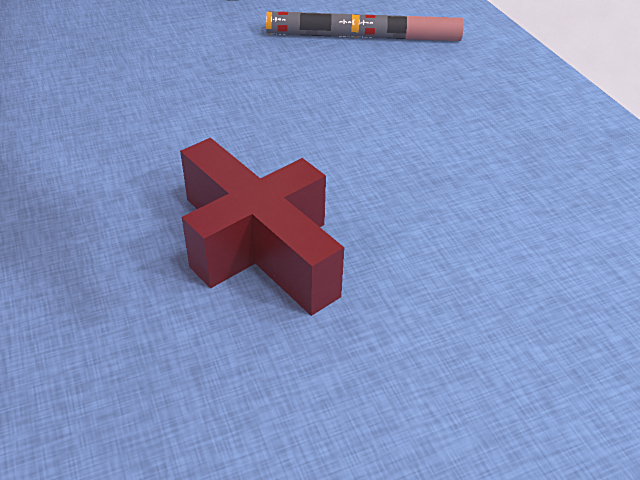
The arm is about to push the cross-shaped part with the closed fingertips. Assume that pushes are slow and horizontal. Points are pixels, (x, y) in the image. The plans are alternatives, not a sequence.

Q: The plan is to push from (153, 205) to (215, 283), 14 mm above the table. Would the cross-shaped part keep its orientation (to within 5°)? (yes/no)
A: no

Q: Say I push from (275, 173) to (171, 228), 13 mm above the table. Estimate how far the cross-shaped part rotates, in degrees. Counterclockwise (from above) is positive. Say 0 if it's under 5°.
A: 48

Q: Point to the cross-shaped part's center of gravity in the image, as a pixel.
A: (257, 221)

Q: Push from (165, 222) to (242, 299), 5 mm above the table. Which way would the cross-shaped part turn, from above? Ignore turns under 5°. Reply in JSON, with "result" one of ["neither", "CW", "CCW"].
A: {"result": "CCW"}

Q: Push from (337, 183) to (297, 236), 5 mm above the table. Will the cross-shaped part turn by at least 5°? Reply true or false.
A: true

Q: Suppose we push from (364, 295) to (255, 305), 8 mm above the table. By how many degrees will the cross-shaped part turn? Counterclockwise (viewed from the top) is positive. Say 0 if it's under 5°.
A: -38

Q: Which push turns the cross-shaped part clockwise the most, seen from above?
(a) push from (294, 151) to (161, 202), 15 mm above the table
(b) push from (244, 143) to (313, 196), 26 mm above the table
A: (b)

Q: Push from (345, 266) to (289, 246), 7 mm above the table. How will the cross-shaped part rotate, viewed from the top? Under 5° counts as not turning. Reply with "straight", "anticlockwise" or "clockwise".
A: clockwise

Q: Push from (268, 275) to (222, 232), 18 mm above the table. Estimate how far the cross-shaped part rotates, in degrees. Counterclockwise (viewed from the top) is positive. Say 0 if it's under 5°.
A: -22

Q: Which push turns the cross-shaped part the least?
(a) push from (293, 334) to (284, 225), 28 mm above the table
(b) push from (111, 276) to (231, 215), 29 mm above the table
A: (b)
